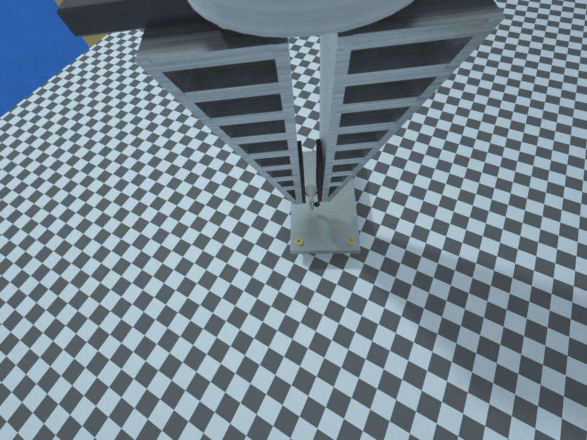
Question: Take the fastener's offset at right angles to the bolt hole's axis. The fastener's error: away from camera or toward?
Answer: Toward the camera.
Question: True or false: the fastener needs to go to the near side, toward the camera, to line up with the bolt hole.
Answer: False
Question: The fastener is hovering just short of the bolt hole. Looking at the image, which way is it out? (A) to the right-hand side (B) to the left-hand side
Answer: B
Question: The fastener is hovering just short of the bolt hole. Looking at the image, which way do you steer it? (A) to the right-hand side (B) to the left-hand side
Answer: A
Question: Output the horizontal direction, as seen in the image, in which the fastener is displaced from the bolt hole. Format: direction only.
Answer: left
